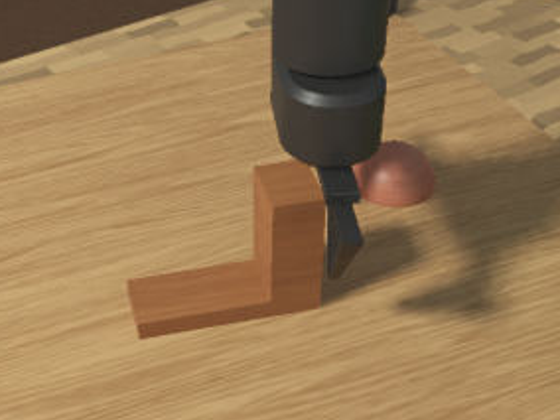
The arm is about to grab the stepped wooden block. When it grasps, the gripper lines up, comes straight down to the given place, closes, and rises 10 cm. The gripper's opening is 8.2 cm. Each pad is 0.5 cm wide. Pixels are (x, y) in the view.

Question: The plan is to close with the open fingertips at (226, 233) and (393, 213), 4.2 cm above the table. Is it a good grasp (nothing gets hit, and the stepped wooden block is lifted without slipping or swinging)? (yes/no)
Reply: yes
